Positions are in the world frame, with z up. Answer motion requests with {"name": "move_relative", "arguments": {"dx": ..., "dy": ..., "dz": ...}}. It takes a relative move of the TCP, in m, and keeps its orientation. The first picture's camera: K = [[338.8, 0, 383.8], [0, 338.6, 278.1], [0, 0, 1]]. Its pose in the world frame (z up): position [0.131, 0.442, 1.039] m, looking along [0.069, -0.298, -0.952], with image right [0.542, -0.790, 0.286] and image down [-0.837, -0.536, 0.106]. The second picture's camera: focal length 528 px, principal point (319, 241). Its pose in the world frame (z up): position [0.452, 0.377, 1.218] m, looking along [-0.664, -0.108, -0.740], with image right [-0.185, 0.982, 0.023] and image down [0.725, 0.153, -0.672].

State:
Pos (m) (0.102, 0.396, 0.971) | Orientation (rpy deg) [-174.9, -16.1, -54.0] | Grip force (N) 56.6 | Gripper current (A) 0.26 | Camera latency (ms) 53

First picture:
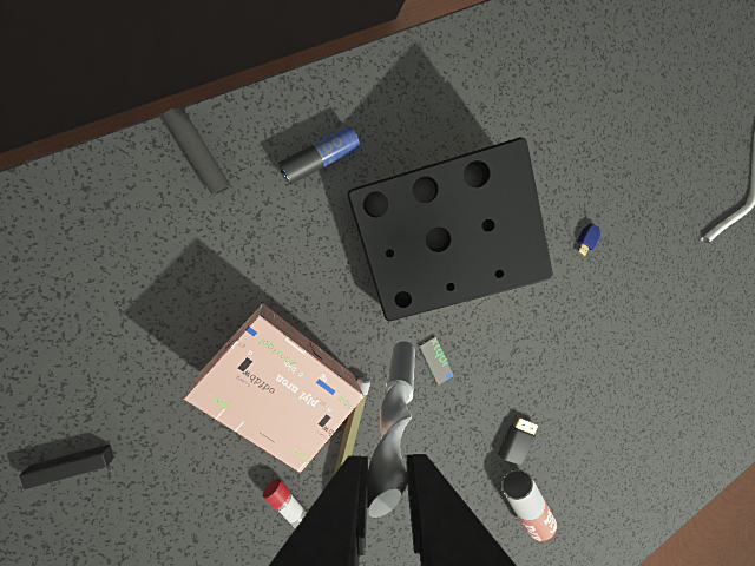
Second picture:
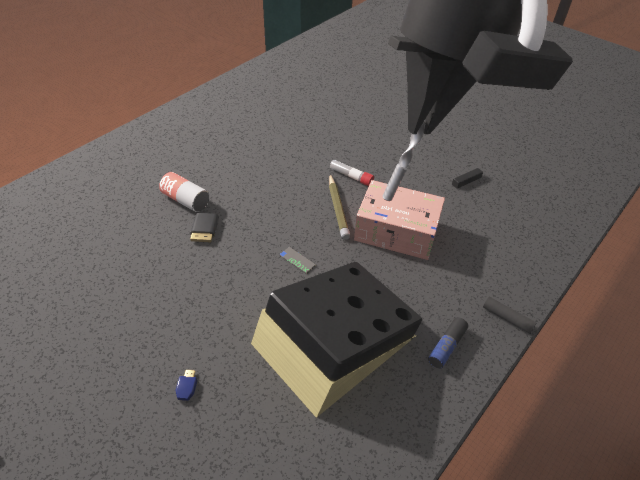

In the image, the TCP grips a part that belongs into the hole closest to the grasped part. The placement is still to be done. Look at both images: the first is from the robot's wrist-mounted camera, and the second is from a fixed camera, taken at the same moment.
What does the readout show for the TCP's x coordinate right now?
0.102 m
